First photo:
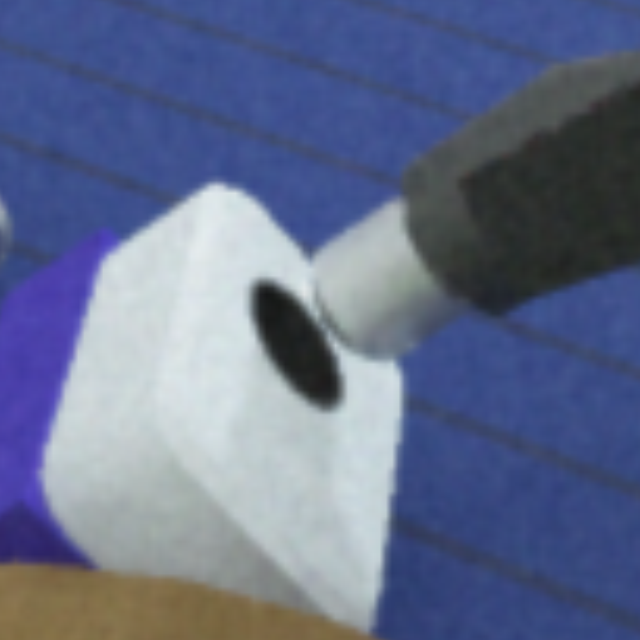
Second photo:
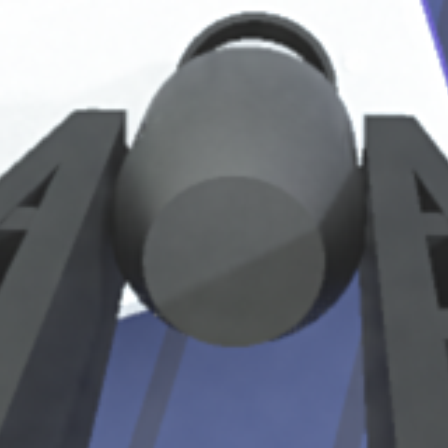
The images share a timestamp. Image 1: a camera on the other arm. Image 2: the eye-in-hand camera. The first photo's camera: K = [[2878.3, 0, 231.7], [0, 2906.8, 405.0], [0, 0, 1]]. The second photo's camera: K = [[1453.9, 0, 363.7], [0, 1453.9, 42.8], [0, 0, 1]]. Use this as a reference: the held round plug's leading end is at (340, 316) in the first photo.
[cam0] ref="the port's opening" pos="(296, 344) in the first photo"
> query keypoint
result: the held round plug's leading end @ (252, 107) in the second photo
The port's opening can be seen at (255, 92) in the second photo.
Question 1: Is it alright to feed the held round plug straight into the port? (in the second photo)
Yes. It's lined up and straight, so slide it straight in.
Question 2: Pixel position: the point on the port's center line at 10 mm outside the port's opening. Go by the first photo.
(378, 291)
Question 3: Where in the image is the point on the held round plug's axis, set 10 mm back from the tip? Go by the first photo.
(423, 261)
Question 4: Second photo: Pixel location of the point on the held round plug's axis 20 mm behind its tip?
(244, 176)
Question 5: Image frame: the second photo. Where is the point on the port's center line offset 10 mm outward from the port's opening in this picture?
(250, 121)
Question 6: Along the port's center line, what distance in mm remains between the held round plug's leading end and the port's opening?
5 mm
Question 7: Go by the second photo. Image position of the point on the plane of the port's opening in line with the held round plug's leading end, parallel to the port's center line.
(255, 92)
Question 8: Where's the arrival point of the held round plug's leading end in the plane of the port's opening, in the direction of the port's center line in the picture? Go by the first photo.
(296, 344)
